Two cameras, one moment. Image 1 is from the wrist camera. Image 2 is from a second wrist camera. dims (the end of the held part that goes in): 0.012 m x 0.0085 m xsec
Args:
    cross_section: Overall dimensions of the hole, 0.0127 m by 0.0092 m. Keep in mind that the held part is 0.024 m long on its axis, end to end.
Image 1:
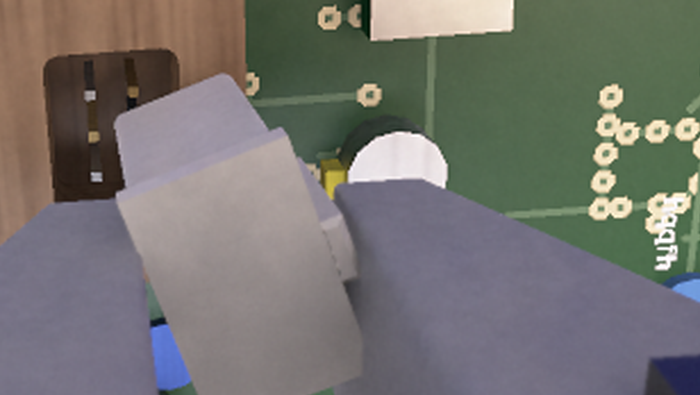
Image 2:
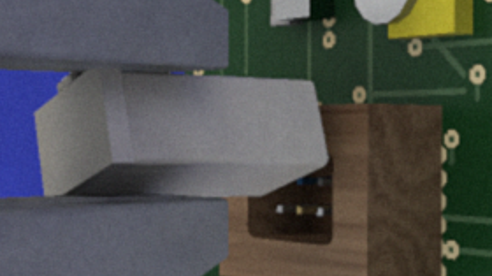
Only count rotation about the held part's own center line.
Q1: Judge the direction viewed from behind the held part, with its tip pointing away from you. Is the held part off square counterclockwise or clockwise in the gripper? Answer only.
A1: Counterclockwise
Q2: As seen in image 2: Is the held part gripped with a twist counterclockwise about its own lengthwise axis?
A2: Yes
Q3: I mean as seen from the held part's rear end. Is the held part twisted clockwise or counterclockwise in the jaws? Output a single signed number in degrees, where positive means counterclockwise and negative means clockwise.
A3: 18.2
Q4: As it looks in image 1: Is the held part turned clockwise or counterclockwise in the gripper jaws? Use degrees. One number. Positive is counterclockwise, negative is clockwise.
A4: 18.2
